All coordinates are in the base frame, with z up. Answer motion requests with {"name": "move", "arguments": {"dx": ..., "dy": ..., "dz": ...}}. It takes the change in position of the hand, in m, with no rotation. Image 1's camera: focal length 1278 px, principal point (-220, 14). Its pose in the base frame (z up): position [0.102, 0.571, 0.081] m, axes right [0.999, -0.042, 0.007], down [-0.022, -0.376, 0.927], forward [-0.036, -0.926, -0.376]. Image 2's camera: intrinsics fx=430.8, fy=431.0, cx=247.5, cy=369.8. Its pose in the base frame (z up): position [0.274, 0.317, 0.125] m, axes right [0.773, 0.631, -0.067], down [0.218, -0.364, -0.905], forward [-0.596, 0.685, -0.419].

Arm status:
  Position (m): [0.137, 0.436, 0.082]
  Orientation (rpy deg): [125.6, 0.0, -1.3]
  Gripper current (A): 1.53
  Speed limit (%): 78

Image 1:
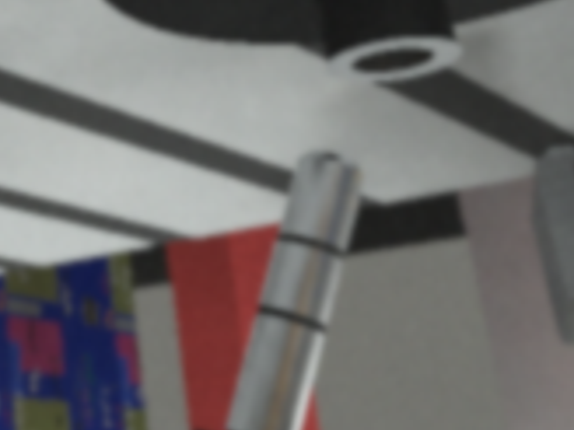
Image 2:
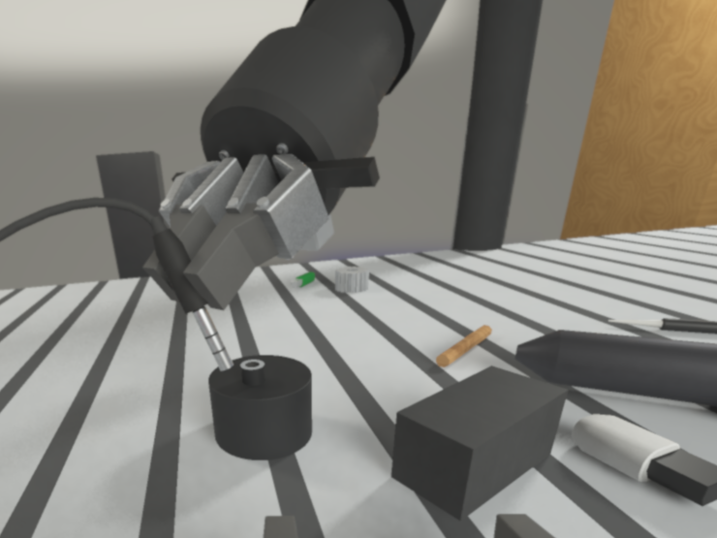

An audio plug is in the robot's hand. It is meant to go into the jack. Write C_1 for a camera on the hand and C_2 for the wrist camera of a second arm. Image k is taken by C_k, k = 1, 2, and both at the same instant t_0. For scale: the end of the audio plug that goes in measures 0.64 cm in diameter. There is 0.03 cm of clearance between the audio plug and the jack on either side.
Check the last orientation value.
[125.6, 0.0, -1.3]
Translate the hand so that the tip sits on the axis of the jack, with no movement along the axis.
{"name": "move", "arguments": {"dx": 0.000, "dy": 0.017, "dz": 0.000}}
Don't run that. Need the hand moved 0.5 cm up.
{"name": "move", "arguments": {"dx": 0.000, "dy": 0.000, "dz": 0.005}}
